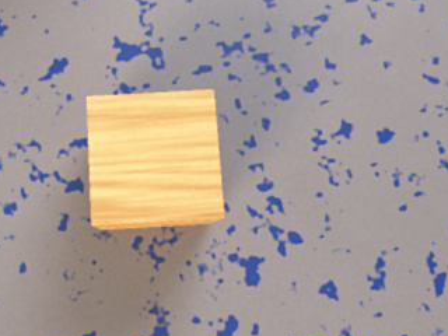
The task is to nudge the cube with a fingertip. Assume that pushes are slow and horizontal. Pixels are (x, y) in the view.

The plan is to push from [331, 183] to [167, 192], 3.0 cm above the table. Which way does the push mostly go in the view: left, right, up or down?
left

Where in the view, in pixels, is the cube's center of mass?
[153, 165]

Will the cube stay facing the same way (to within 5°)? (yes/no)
no
